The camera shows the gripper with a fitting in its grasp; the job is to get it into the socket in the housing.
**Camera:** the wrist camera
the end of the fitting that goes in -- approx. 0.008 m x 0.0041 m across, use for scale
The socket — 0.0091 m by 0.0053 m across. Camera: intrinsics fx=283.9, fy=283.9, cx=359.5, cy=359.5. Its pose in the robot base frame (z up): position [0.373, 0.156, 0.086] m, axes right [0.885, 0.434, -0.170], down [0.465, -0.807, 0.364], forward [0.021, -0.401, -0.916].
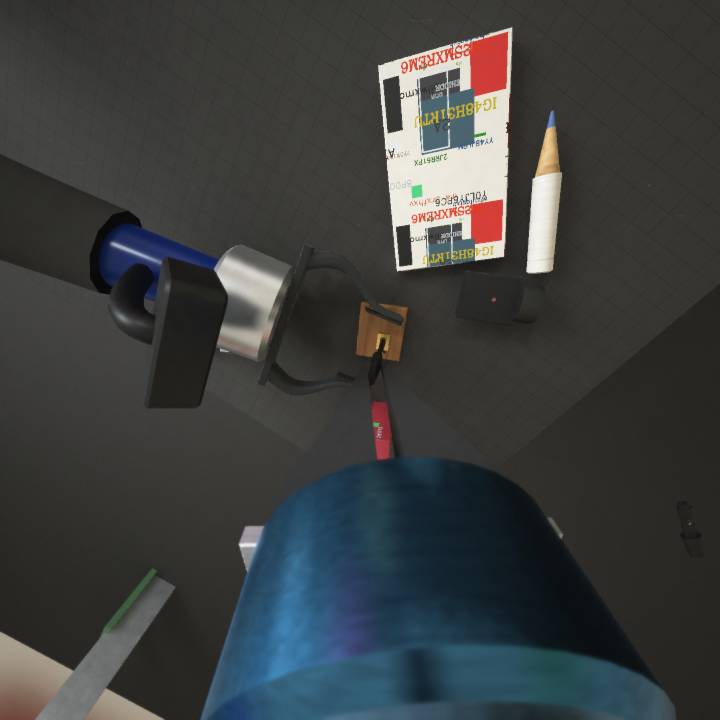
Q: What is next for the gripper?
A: It's lined up and straight, so push it straight in.
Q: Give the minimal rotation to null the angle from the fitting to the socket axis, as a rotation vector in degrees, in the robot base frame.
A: [0, 0, 0]
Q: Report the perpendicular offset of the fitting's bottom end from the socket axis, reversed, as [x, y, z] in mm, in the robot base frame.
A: [-0.2, 0.4, 0.0]
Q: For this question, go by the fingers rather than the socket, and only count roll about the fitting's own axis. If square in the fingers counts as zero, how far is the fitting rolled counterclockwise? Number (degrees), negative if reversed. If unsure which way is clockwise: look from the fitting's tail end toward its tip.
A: -7.0
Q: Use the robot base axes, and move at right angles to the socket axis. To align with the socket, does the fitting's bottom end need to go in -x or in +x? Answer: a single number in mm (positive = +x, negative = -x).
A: -0.2
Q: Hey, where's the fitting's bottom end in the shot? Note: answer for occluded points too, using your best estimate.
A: (382, 343)
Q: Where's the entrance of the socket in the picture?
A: (382, 342)
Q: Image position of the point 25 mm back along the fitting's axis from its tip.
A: (379, 353)
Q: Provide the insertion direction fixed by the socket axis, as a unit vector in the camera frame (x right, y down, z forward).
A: [0.17, -0.36, 0.92]
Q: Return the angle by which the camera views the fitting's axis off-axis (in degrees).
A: 19.1
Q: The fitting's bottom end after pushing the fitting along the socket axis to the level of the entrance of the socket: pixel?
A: (382, 342)
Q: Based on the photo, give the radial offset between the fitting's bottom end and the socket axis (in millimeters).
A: 0.5
